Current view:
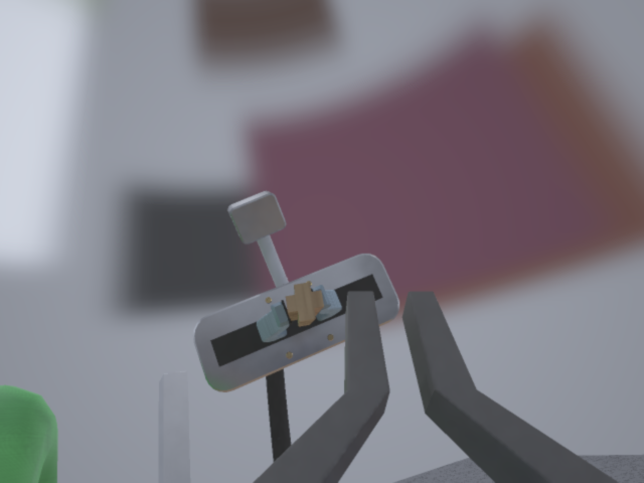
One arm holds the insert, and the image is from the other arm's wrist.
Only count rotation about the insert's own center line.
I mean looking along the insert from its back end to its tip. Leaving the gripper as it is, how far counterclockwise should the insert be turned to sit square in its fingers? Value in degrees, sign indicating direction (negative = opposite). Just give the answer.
-12.6
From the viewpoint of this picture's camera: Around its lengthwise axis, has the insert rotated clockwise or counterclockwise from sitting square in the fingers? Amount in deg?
12.6 degrees clockwise
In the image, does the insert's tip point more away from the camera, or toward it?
toward
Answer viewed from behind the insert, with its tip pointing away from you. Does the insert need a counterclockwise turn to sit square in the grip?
no
